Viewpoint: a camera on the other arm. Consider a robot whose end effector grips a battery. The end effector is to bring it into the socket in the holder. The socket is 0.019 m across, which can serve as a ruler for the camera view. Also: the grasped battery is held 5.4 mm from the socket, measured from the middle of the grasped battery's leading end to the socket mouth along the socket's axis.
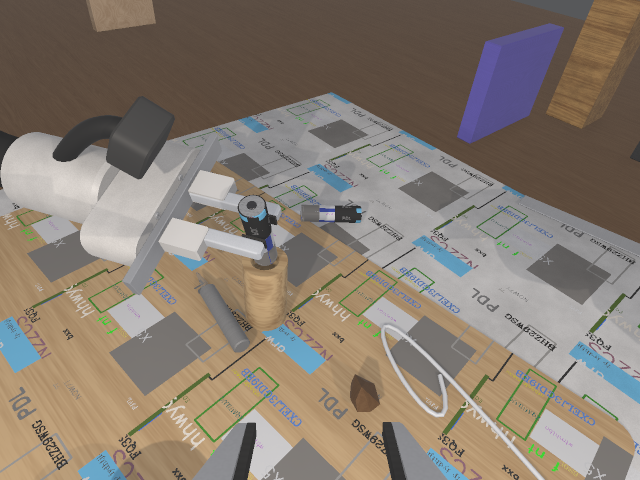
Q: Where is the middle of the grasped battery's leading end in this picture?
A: (265, 255)
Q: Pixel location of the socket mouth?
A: (264, 259)
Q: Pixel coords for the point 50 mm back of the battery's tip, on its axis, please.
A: (255, 219)
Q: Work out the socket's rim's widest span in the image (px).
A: 25 px
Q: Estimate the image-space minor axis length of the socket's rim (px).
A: 17 px
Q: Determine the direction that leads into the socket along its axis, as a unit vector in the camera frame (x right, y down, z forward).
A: [-0.07, 0.75, 0.66]
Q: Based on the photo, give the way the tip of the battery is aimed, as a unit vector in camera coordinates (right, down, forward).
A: [0.03, 0.52, 0.86]
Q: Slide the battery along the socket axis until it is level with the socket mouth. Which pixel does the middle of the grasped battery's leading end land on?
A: (265, 260)
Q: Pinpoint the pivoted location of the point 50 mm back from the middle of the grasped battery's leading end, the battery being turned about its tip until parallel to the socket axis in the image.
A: (264, 202)
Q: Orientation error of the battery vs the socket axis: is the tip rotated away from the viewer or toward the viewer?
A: away
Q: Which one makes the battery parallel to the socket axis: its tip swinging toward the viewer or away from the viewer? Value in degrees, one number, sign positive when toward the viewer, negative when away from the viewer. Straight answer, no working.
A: 17
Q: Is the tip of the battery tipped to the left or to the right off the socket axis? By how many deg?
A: right, 7°
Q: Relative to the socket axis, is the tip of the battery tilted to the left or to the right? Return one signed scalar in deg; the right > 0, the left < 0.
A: 7
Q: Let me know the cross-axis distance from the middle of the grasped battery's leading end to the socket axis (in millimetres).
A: 0.9 mm
